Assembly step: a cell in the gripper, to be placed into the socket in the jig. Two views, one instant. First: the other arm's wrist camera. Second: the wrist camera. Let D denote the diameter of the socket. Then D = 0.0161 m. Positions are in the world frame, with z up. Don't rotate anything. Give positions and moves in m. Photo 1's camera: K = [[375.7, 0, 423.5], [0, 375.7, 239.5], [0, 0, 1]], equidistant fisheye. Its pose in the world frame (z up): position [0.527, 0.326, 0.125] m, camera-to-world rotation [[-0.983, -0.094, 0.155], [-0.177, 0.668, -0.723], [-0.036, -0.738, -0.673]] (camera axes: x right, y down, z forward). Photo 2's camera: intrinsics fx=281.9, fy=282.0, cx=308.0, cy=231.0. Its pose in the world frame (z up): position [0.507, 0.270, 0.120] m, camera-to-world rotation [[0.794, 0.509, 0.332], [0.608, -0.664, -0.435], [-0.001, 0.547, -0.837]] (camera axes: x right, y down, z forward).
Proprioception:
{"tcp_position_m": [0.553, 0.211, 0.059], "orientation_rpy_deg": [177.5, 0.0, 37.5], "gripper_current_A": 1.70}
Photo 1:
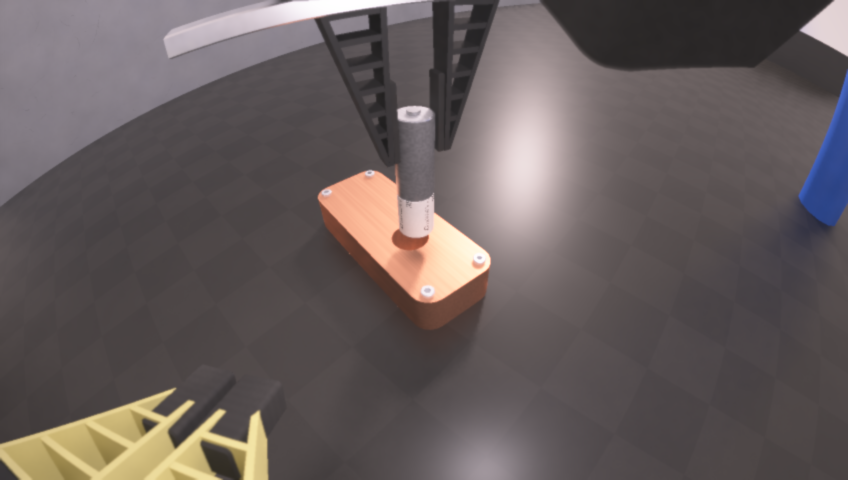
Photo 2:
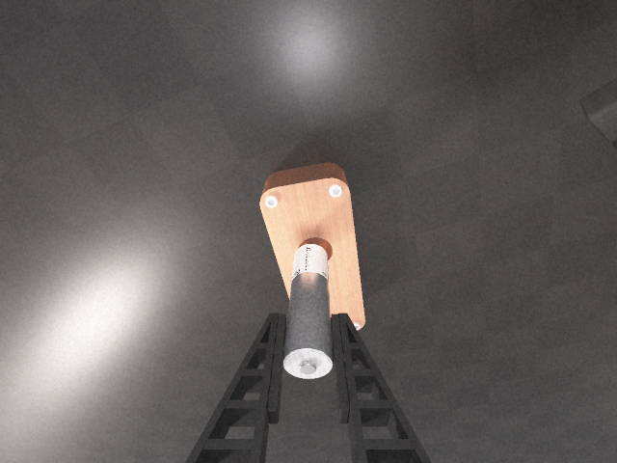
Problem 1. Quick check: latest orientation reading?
[177.5, 0.0, 37.5]
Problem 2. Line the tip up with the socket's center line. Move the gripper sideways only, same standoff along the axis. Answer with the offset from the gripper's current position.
[0.003, -0.001, 0.000]
